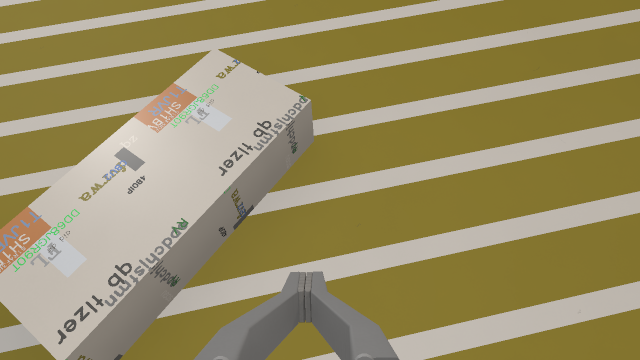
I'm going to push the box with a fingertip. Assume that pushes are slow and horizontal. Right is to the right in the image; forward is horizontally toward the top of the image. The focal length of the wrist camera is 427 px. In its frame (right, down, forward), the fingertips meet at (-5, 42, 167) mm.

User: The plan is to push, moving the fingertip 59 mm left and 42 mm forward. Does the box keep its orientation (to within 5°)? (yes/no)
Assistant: yes

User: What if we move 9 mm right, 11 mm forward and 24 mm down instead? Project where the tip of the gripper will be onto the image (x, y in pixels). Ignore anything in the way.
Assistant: (329, 278)

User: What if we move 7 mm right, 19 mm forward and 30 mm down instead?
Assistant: (325, 265)

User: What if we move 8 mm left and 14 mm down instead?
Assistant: (290, 296)

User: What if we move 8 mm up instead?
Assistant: (305, 280)

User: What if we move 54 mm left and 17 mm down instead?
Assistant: (185, 299)
